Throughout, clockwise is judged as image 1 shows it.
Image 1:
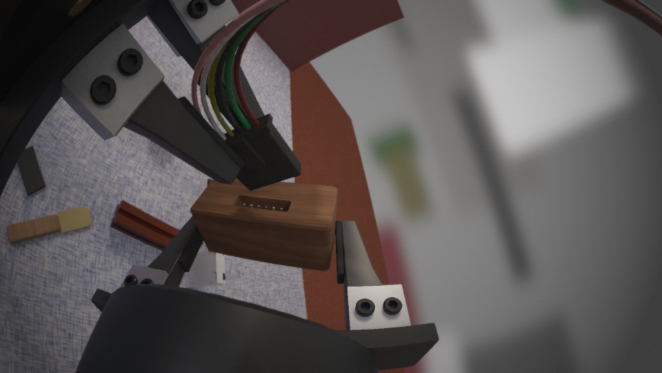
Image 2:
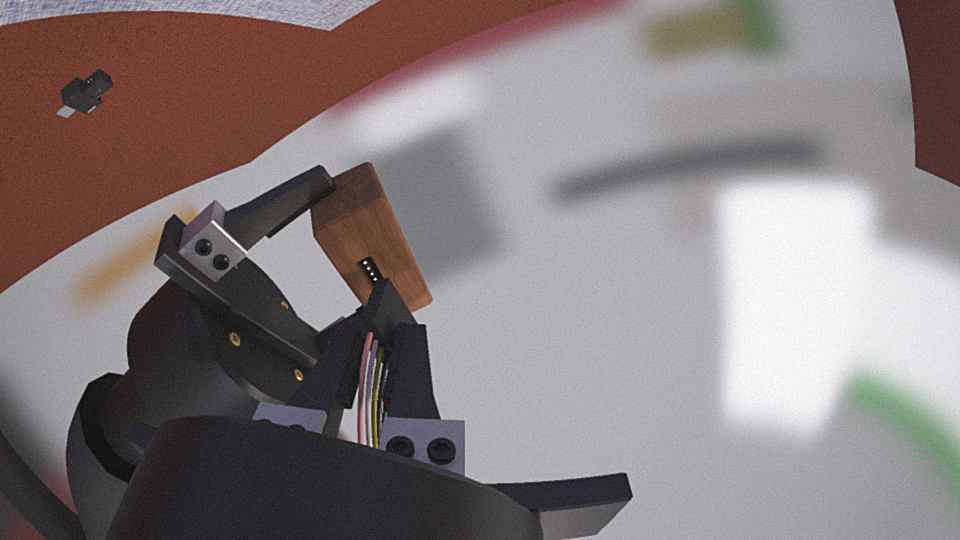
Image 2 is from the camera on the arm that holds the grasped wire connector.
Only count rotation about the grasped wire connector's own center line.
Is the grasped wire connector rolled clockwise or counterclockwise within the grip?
counterclockwise
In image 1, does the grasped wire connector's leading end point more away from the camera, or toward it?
away
